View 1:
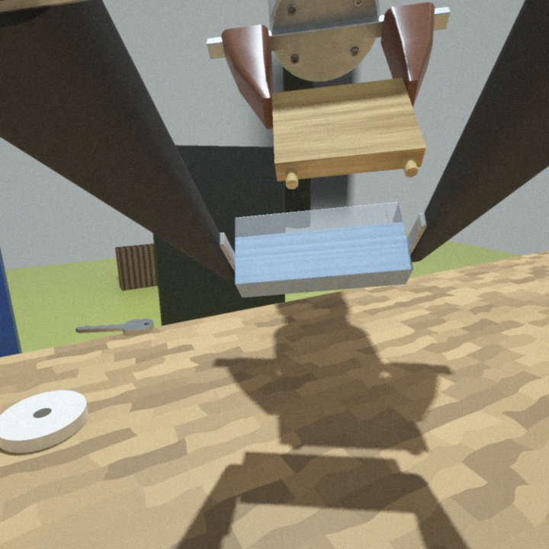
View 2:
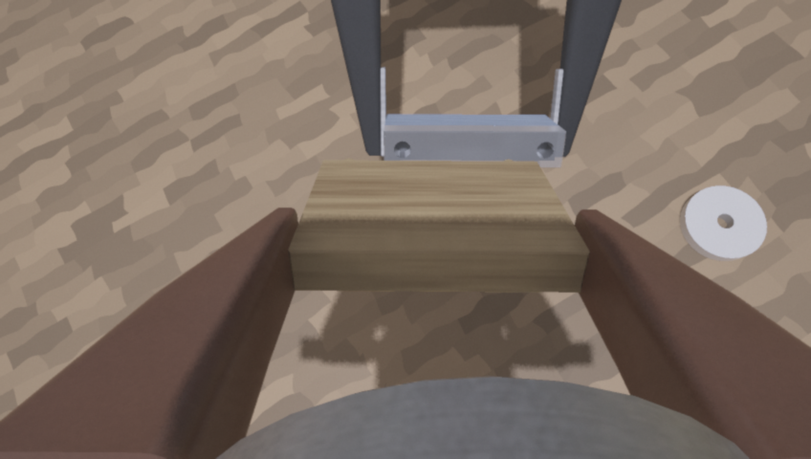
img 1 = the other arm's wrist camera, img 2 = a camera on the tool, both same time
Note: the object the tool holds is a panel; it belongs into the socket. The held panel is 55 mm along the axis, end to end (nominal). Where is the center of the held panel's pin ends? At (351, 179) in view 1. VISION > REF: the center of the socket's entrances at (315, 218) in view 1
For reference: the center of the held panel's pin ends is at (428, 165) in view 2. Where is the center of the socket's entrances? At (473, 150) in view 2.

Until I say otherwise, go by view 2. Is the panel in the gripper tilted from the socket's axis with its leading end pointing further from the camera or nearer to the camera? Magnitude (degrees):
5° nearer
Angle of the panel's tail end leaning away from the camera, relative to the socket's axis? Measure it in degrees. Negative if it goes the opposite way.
5
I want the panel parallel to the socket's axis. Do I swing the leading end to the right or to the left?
Left
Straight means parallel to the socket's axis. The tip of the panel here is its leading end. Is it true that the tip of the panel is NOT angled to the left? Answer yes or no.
yes
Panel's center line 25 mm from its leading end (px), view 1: (343, 137)
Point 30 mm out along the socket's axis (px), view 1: (309, 157)
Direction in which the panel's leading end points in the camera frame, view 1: [0.03, 0.85, -0.52]
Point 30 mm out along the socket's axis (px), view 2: (487, 179)
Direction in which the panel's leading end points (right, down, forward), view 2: [0.01, -0.50, 0.86]
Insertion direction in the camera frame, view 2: [0.00, -0.41, 0.91]
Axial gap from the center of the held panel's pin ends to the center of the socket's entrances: 16.7 mm
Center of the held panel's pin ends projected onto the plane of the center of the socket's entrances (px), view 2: (426, 150)
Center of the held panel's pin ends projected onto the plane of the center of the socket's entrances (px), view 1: (357, 215)
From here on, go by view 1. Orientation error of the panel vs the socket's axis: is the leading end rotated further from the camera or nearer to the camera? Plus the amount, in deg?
6° nearer
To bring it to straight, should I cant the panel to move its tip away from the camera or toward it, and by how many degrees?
Tip away from the camera, 6°
